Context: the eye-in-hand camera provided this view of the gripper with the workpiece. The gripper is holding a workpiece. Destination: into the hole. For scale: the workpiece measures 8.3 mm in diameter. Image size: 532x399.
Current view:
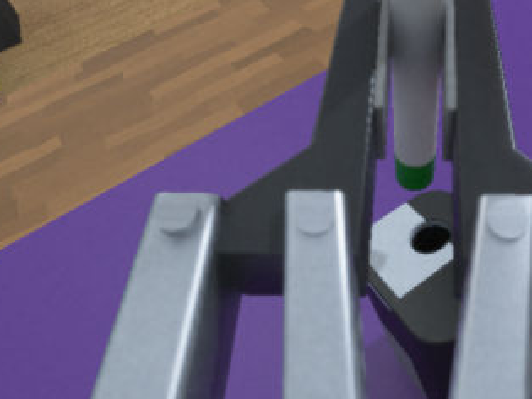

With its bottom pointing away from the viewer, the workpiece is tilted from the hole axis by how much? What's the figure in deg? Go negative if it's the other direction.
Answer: +21

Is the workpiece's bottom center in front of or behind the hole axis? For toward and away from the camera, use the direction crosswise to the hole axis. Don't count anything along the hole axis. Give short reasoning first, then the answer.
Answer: Bottom at (414, 176), hole at (429, 235)
Gap along the axis ≈ 13.7 mm
Pushed straight in, it lands at (429, 220)
Its miss has a component of 14.6 px away from the viewer
Scale that way ≈ 3.34 px/mm
Offset = 14.6 / 3.34 = 4.4 mm
So: Behind

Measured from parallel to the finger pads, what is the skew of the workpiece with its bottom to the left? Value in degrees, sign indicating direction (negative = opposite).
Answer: 0

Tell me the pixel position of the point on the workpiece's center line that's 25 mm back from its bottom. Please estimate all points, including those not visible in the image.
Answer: (415, 107)

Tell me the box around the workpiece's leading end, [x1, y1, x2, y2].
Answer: [399, 163, 429, 189]

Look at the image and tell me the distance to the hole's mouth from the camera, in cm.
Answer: 14.4 cm

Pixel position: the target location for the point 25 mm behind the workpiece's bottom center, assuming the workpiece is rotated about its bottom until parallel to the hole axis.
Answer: (383, 81)
